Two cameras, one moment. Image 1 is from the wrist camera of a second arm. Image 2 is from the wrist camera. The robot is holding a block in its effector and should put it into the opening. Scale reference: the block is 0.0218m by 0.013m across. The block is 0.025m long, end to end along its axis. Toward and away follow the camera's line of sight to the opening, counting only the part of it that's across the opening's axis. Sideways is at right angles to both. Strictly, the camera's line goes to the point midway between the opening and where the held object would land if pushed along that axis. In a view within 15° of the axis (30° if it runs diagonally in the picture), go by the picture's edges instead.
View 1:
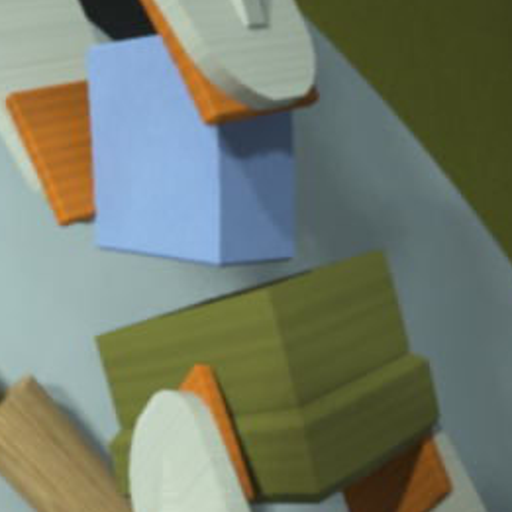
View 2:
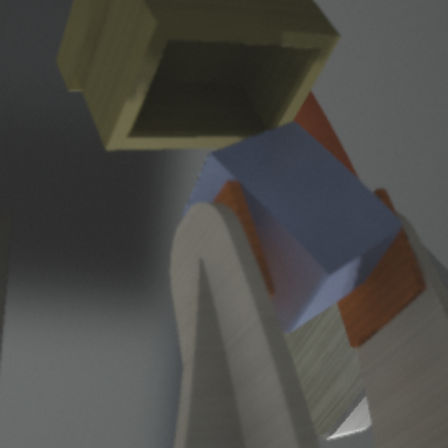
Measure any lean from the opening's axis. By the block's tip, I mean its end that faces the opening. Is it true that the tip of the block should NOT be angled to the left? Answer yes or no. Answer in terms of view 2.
yes

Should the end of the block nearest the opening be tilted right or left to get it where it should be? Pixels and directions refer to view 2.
right

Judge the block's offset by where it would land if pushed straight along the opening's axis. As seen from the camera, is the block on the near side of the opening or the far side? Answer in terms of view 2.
far

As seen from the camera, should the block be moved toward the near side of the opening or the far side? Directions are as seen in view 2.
near

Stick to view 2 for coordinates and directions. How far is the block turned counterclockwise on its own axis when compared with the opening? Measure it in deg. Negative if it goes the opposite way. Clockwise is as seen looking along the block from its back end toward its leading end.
0

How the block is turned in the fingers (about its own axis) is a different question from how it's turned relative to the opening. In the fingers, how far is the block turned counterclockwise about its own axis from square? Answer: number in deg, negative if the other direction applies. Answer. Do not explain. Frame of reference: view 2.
2
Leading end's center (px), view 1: [192, 254]
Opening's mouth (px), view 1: [235, 293]
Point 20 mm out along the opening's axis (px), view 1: [186, 145]
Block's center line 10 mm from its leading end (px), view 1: [190, 169]
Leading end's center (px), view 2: [238, 166]
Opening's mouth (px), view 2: [226, 92]
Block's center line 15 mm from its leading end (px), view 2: [303, 231]
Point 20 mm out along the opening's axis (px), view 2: [281, 198]
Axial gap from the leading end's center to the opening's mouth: 6.1 mm
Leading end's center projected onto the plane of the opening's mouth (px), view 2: [224, 137]
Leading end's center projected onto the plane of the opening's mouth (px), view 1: [207, 304]

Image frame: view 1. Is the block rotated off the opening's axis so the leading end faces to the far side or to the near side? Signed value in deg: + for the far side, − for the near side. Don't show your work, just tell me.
8
